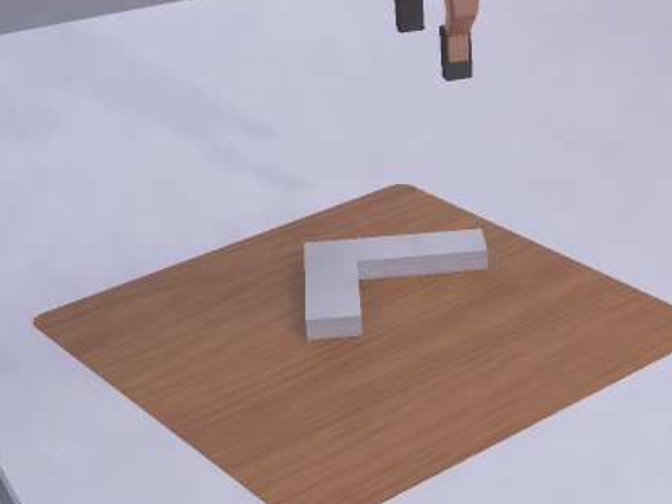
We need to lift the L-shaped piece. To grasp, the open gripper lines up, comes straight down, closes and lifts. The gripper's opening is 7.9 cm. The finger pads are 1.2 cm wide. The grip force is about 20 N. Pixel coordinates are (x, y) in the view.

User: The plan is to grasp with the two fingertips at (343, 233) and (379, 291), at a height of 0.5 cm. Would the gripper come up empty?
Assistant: No.
